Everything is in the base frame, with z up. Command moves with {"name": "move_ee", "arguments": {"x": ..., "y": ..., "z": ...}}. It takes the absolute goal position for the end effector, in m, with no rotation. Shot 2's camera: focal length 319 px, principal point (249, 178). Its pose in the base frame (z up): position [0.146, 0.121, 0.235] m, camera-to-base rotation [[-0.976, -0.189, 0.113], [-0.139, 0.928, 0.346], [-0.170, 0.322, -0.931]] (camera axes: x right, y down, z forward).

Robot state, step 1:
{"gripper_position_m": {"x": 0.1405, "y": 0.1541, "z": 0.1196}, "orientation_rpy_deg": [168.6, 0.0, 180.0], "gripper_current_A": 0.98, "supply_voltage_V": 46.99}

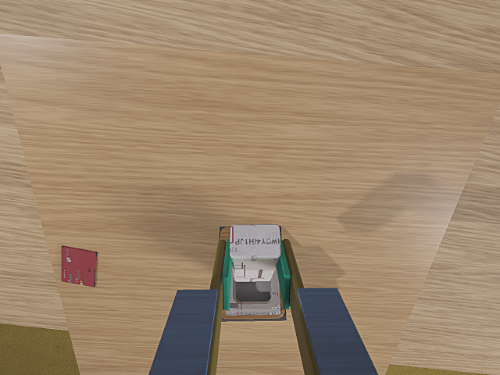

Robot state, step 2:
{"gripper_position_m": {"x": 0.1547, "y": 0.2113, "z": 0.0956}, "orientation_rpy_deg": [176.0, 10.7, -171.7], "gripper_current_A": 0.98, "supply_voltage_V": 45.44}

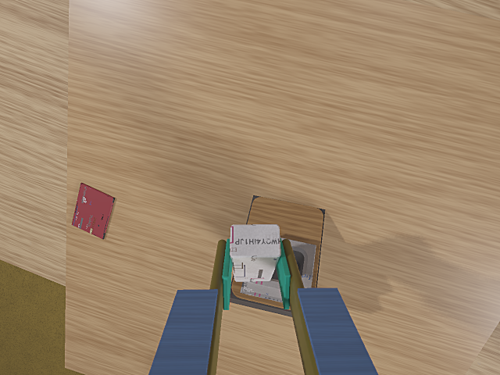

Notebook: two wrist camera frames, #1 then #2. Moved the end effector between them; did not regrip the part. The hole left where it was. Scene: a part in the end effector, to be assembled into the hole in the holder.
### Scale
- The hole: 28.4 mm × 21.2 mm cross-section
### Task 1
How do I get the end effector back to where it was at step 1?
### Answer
{"name": "move_ee", "arguments": {"x": 0.1405, "y": 0.1541, "z": 0.1196}}
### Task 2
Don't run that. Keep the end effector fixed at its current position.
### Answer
{"name": "move_ee", "arguments": {"x": 0.1547, "y": 0.2113, "z": 0.0956}}
